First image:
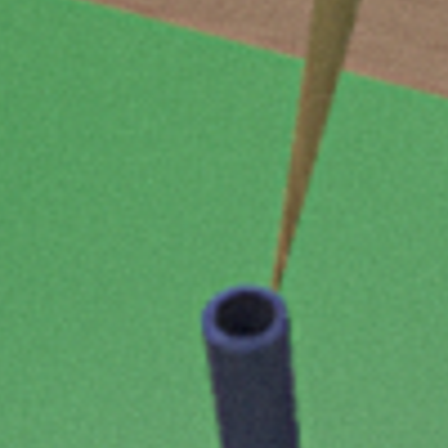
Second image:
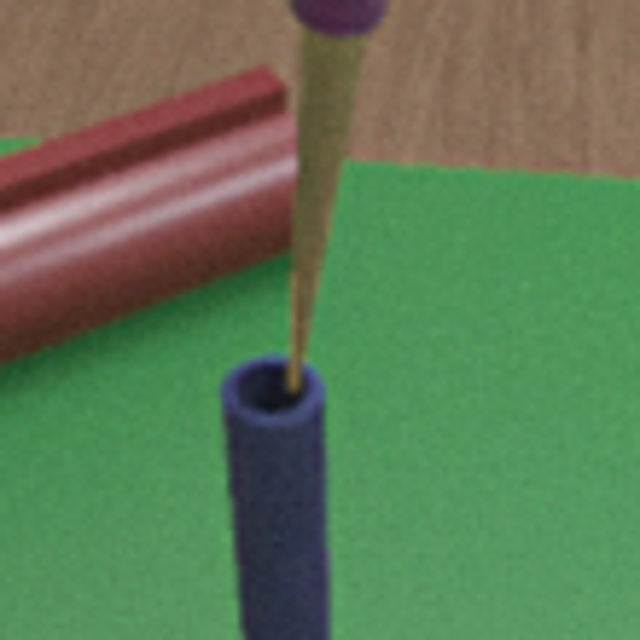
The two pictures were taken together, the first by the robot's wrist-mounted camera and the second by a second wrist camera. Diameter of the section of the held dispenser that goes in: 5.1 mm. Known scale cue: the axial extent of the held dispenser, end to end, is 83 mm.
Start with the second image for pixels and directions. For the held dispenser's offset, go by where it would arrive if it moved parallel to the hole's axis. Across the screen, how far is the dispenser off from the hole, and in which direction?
2.0 mm to the right

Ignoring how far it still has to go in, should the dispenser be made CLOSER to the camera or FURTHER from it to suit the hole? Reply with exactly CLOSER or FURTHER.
FURTHER

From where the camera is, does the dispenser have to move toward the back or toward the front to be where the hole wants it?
back

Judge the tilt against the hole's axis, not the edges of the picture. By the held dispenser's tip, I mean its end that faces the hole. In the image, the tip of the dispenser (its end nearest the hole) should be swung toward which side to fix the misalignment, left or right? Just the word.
right

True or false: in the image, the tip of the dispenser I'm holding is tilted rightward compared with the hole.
False

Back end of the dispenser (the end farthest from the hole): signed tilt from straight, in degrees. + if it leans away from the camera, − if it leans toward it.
-11°

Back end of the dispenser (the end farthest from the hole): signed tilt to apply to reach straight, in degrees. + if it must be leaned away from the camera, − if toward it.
11°

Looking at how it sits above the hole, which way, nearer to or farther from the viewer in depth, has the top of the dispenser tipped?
Toward the viewer
